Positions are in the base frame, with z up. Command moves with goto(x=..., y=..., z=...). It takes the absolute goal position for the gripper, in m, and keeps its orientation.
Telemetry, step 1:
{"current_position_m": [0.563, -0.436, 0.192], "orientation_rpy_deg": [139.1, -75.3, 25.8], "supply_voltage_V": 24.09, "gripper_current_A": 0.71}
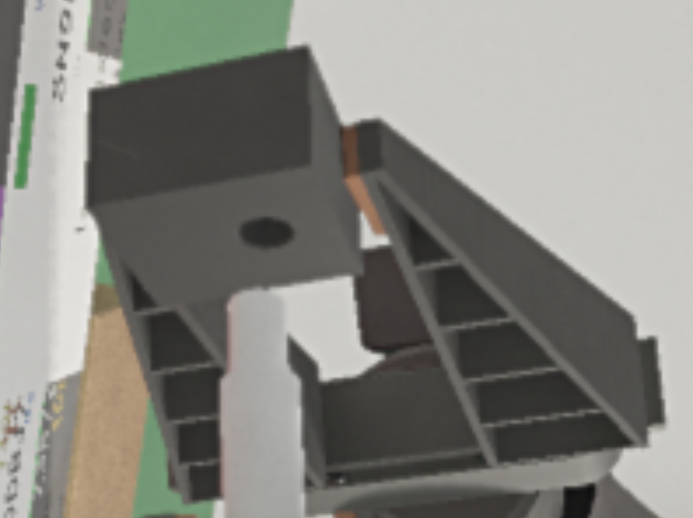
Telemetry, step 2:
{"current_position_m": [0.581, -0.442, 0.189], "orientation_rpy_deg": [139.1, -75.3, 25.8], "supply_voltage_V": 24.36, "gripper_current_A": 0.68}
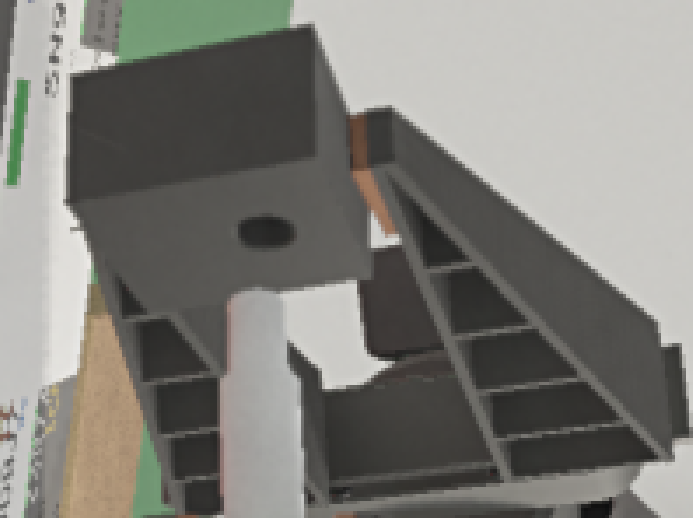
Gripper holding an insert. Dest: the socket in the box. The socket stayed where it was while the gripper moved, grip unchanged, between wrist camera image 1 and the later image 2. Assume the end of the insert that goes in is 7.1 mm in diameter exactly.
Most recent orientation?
[139.1, -75.3, 25.8]
